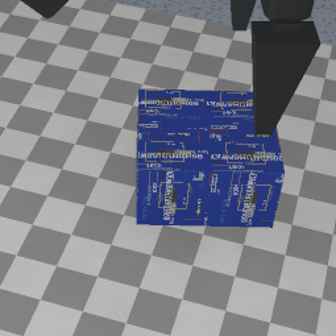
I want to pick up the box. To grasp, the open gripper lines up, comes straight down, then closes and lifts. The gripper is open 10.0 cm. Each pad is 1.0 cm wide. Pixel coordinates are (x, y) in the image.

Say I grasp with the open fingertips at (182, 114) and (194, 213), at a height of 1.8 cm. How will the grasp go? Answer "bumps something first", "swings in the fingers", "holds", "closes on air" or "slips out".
holds
